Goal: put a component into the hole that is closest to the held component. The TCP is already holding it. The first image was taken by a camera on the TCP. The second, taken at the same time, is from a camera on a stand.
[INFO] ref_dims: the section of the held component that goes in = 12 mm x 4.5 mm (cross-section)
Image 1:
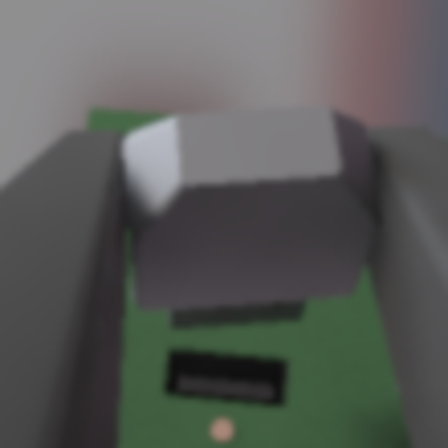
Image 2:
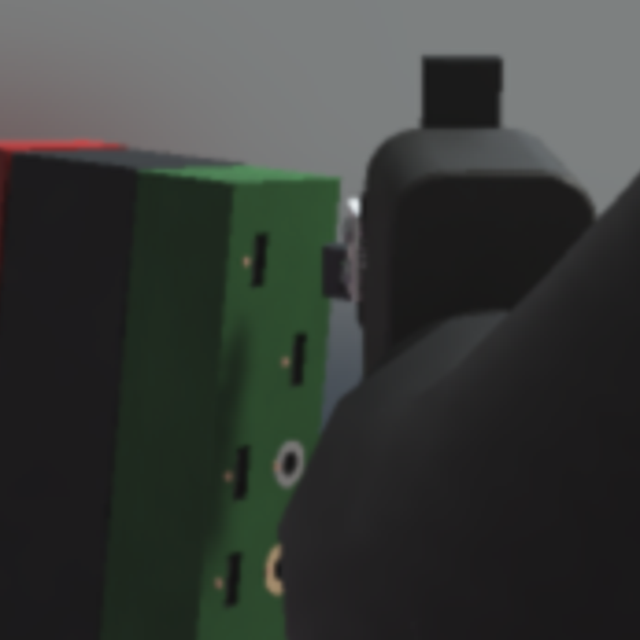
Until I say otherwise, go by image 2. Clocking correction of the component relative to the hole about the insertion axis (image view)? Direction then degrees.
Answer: CW 10 deg
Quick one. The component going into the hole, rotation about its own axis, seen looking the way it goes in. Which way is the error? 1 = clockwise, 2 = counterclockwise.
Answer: 2
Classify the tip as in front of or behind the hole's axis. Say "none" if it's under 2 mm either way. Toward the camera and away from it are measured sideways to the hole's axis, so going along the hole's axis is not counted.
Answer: none
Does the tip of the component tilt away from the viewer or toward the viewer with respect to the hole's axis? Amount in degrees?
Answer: 1 degree away
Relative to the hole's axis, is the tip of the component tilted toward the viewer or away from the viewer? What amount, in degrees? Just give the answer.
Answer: 1 degree away
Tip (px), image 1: [233, 302]
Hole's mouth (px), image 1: [226, 377]
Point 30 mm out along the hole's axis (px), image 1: [236, 269]
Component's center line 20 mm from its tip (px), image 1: [246, 217]
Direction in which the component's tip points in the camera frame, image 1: [-0.01, 0.54, 0.84]
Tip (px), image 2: [327, 269]
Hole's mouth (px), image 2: [259, 260]
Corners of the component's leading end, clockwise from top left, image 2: [321, 245], [333, 241], [334, 292], [321, 297]
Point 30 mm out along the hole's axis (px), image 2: [368, 275]
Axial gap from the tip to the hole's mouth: 17.8 mm
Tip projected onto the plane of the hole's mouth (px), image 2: [263, 259]
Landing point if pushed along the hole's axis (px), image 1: [227, 361]
